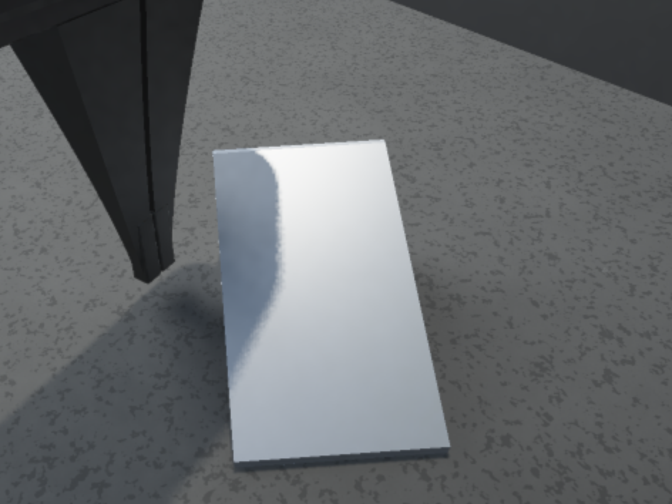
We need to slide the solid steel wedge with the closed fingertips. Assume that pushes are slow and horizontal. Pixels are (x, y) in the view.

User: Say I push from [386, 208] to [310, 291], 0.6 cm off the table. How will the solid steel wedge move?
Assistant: It slides along with almost no turn.
